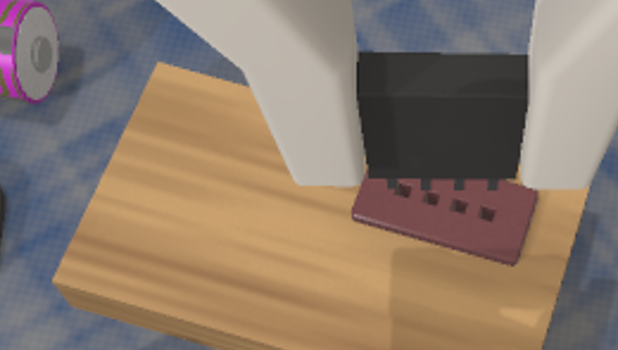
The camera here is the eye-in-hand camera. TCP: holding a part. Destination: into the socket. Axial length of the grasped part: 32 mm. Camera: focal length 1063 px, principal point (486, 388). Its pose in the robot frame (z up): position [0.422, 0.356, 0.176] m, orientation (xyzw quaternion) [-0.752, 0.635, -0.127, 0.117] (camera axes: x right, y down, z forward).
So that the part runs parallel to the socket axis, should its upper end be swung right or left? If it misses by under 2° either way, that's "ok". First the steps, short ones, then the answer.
Bottom at (442, 185)
30 mm back along its center line: (443, 83)
If it were straight, that would be at (443, 62)
The difference has a component of 0.2 px left
At about 7.93 px/mm, that's 0.2 / 7.93 = 0.0 mm
Its upper end leans asin(0.0 / 30) = 0° that way
Answer: ok
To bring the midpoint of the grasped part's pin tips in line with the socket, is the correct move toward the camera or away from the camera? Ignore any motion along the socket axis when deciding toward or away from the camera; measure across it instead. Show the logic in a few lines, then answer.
Bottom at (442, 185), socket at (445, 201)
Gap along the axis ≈ 20.8 mm
Pushed straight in, it lands at (442, 248)
Its miss has a component of 47.0 px toward the camera
Scale that way ≈ 5.15 px/mm
Offset = 47.0 / 5.15 = 9.1 mm
Answer: Away
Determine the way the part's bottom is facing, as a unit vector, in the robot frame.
[0.10, 0.02, -0.99]
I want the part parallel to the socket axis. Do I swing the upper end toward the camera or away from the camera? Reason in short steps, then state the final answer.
If it were straight, the part would be seen about 31° from end-on
It's seen about 25° from end-on
Its upper end leans 31 - 25 = 6° toward the camera, so its bottom points away from the camera
Answer: Away
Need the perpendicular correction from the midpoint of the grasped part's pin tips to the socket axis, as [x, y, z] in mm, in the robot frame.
[9.1, 1.0, 0.0]
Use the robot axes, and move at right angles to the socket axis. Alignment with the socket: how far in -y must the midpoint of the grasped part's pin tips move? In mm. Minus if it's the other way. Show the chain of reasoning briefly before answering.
Move right ≈ 0.5 mm, along [0.17, -0.99, 0.00]
Move away from the camera ≈ 9.1 mm, along [0.99, 0.17, 0.00]
y: 0.5 × -0.99 + 9.1 × 0.17 = 1.1 mm
Answer: -1.1
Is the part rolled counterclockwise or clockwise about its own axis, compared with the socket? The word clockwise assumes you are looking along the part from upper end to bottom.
Counterclockwise
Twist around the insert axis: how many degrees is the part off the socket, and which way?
17°, counterclockwise
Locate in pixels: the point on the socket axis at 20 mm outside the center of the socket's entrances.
(446, 137)
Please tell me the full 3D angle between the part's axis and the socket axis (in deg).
6
